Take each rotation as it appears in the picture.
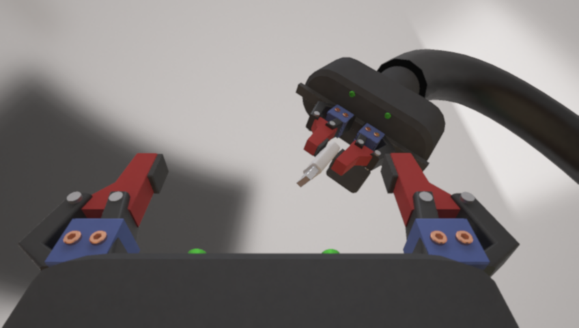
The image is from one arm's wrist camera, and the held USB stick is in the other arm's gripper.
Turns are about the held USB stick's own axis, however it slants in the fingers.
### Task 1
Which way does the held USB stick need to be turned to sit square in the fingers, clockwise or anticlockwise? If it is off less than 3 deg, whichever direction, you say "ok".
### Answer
anticlockwise
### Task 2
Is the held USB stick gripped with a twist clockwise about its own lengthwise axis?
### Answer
yes
